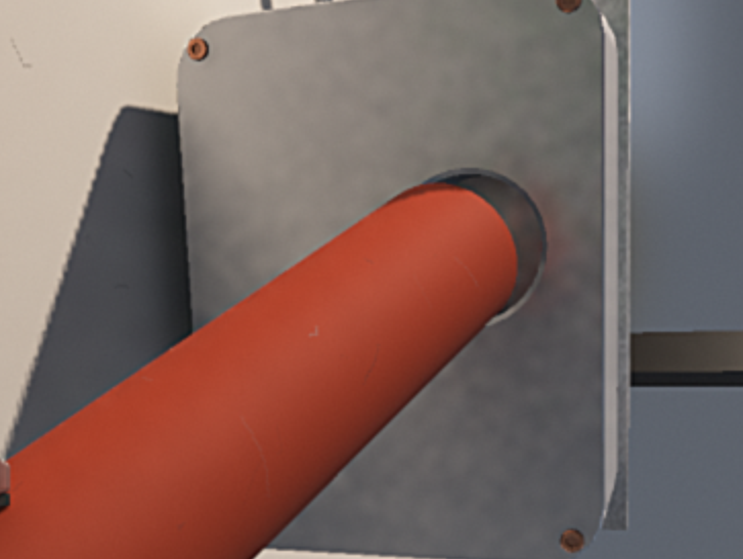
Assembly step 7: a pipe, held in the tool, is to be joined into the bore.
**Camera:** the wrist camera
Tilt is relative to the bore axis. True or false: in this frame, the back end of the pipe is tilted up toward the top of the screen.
False
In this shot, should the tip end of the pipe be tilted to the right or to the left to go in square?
It should be tilted to the left.
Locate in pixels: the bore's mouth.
(464, 249)
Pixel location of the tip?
(441, 259)
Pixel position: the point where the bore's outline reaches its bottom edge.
(461, 323)
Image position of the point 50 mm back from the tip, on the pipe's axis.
(294, 381)
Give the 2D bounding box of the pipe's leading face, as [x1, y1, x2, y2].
[370, 183, 517, 331]
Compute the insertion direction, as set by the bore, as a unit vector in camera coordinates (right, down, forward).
[0.40, -0.19, 0.90]
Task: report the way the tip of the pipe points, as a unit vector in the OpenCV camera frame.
[0.55, -0.44, 0.71]
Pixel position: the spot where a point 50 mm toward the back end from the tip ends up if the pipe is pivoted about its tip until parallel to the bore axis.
(358, 278)
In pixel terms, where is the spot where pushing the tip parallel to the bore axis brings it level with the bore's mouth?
(461, 255)
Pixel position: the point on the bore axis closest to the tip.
(445, 253)
